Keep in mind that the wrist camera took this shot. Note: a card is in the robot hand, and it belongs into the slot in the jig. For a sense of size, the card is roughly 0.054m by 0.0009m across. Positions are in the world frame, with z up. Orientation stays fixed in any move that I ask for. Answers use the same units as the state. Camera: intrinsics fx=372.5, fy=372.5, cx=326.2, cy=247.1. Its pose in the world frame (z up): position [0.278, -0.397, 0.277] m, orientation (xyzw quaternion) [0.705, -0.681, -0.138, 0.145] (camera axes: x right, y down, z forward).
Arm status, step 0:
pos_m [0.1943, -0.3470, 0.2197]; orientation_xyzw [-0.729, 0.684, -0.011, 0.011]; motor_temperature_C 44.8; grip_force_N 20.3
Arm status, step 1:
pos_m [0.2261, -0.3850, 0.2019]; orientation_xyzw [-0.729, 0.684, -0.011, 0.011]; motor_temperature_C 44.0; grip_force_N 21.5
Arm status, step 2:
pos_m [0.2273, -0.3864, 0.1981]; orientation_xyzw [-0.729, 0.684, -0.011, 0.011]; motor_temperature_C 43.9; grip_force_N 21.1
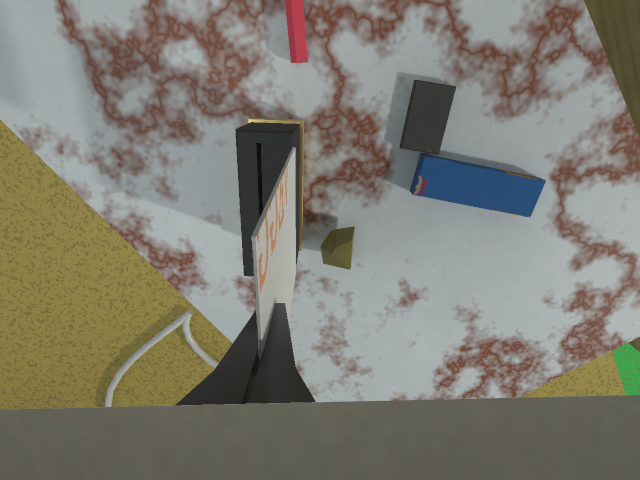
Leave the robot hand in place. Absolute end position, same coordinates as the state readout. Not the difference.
[0.2273, -0.3864, 0.1981]
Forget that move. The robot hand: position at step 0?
[0.1943, -0.3470, 0.2197]
